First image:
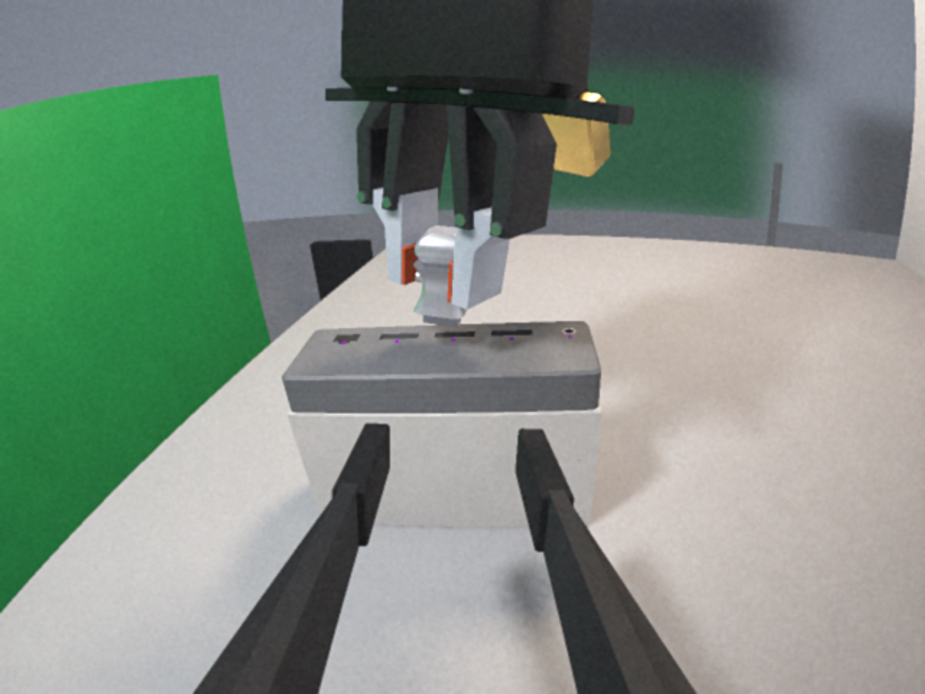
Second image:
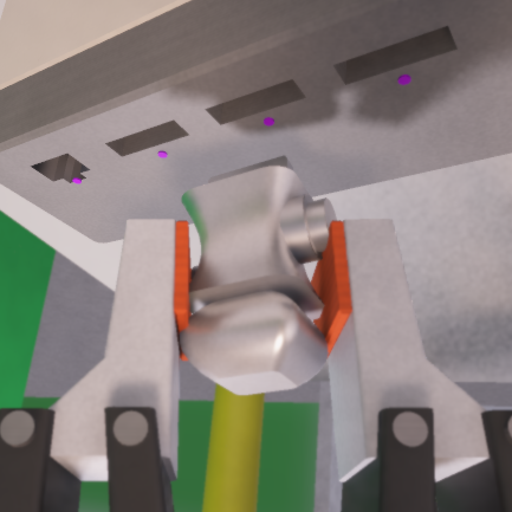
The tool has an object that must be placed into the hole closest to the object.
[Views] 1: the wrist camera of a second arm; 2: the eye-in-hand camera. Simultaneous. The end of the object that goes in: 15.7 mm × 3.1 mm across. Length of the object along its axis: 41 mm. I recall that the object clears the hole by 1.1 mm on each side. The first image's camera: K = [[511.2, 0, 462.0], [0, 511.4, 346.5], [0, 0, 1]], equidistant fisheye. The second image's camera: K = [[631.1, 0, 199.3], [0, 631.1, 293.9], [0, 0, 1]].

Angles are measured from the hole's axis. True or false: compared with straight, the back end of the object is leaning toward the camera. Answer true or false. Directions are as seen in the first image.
true
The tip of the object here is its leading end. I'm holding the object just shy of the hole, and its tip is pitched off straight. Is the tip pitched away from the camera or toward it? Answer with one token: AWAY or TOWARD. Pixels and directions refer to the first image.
AWAY
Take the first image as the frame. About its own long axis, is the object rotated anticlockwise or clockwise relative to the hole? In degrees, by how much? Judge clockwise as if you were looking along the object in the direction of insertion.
Clockwise, 7°
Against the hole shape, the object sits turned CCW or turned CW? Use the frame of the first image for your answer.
CW
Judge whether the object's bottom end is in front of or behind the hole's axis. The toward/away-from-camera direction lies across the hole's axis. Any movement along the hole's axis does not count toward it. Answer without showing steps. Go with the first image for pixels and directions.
In front
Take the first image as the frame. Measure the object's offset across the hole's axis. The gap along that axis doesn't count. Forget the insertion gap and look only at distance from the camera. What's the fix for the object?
Move it away from the camera.
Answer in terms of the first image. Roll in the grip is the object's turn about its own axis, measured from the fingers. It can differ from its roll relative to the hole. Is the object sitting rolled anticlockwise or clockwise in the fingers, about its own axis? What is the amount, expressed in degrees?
Anticlockwise, 27°
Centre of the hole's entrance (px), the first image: (454, 334)
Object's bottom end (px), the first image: (441, 323)
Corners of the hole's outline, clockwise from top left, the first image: (435, 332), (475, 331), (474, 336), (433, 337)
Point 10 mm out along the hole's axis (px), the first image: (452, 313)
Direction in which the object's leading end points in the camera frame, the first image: [-0.05, 0.87, 0.49]
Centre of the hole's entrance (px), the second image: (254, 103)
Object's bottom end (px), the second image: (249, 170)
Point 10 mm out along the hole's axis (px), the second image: (249, 150)
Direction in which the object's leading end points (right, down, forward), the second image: [0.01, -0.91, 0.42]
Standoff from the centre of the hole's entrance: 8.8 mm
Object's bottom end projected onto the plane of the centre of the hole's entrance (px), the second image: (253, 131)
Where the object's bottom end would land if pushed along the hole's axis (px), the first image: (443, 342)
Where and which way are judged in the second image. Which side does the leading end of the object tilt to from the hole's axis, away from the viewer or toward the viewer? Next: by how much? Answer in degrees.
Away, 3°
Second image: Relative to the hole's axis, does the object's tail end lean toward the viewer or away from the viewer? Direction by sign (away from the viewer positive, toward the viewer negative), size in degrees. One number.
-3
